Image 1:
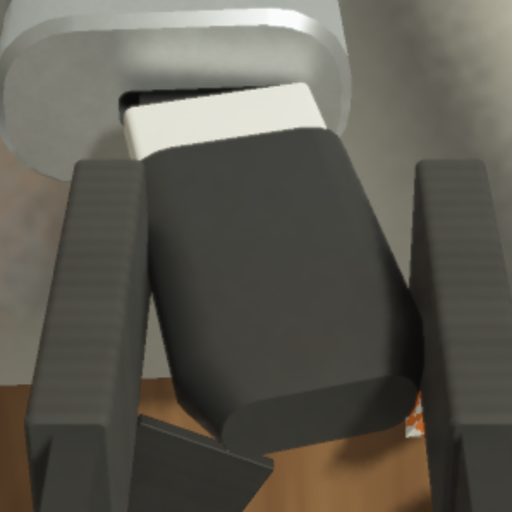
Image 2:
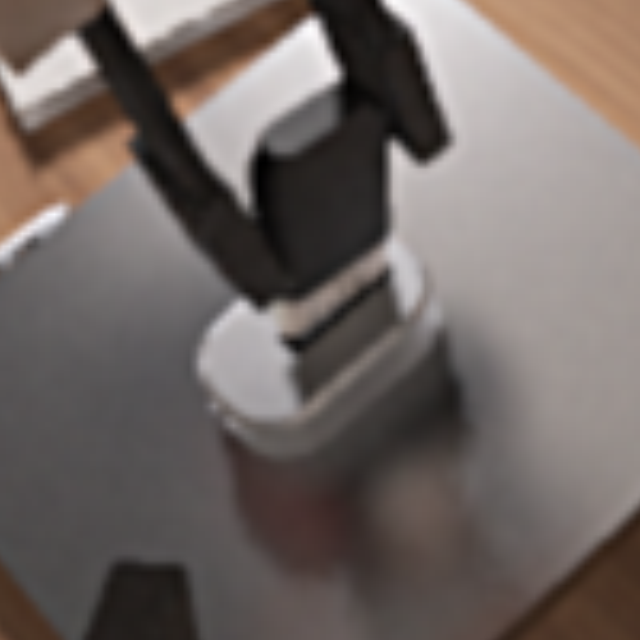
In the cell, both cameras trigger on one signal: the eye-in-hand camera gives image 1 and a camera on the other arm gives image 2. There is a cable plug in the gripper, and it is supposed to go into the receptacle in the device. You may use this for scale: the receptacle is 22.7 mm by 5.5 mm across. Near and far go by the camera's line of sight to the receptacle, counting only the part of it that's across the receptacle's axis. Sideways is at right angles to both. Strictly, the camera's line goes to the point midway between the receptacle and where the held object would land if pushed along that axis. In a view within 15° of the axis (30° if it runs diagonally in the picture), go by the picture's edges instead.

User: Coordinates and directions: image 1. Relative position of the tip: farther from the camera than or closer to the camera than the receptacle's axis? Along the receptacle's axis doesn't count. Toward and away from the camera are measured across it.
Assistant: Closer

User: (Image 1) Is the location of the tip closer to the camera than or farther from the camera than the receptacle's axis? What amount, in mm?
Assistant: Closer, 0.9 mm

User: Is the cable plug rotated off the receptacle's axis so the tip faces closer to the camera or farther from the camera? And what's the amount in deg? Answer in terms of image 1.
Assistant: 0 degrees

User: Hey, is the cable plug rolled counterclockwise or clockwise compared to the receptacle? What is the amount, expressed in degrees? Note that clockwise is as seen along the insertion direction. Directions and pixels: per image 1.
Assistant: 0 degrees

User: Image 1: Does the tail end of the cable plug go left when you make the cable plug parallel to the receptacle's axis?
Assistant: Yes

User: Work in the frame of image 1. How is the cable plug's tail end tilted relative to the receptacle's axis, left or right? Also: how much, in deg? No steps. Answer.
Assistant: Right, 10 degrees
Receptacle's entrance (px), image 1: (214, 106)
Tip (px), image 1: (217, 110)
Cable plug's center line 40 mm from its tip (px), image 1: (303, 363)
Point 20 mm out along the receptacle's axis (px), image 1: (219, 220)
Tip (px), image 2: (331, 293)
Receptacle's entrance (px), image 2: (336, 303)
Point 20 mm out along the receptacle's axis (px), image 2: (312, 246)
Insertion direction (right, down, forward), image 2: [0.05, 0.50, 0.87]
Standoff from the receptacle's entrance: 2.1 mm
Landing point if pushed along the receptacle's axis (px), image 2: (333, 299)
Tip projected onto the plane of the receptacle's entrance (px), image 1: (217, 100)
